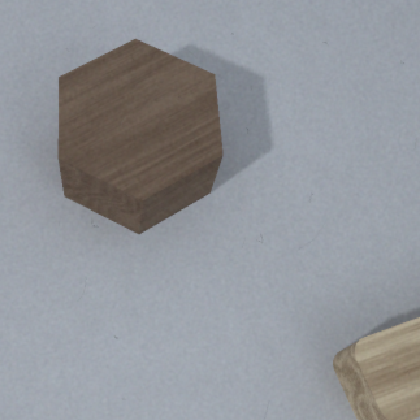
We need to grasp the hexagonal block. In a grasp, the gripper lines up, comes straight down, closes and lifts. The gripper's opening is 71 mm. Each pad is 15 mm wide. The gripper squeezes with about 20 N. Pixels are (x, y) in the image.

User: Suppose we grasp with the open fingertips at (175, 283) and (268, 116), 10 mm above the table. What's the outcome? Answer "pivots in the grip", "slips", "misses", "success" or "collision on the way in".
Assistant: slips
